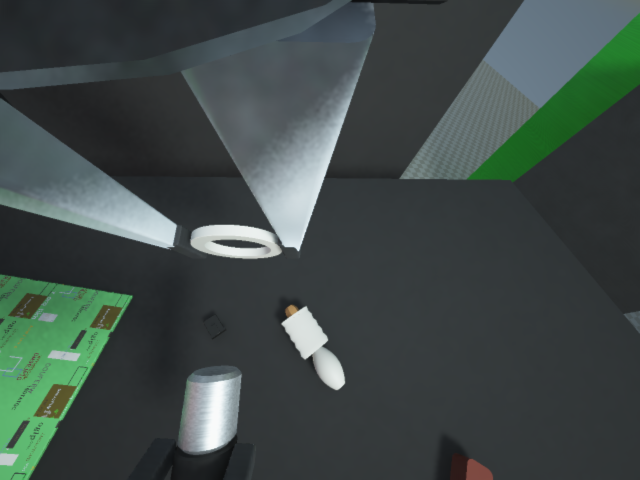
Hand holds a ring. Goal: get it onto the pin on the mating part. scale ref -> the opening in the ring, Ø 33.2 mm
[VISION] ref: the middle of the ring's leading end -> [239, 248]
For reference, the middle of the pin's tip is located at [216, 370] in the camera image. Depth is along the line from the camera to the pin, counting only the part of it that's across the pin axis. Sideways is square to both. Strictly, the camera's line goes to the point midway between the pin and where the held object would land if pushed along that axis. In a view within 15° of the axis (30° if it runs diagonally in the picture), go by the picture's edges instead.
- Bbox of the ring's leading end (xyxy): [190, 235, 282, 258]
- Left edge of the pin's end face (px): [193, 372]
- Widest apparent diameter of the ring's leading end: 93 px
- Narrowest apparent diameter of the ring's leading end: 22 px
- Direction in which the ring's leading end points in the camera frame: [0.01, 0.95, -0.30]
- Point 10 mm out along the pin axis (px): [218, 346]
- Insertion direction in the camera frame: [0.01, 0.95, -0.30]
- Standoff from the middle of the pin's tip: 57.3 mm
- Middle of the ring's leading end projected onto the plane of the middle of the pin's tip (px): [226, 370]
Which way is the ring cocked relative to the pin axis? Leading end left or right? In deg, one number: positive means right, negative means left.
0
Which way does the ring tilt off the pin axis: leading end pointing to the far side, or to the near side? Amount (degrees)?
0°
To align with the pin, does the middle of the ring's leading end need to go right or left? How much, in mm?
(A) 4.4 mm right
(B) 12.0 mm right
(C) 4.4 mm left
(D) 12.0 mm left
C
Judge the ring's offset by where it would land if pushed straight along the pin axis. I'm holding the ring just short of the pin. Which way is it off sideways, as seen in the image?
Right.
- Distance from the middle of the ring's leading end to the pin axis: 4.9 mm
